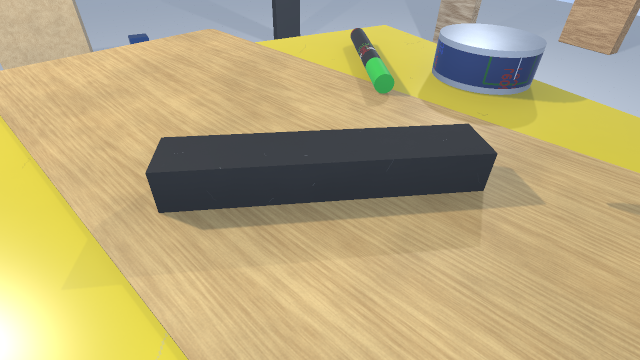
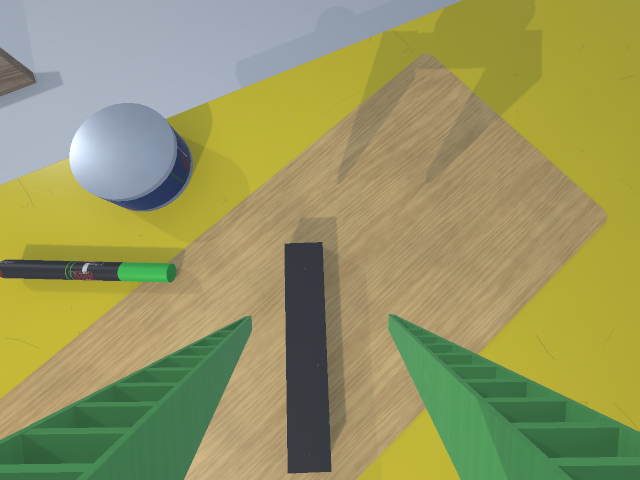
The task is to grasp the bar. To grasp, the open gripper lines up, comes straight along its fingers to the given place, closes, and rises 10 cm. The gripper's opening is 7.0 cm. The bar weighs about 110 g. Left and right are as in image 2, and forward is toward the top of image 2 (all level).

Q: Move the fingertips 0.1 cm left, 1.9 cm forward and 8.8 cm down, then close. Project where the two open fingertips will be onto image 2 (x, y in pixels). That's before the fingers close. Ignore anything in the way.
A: (276, 287) and (360, 287)

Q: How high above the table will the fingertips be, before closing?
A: 1.1 cm

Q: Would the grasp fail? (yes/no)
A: no
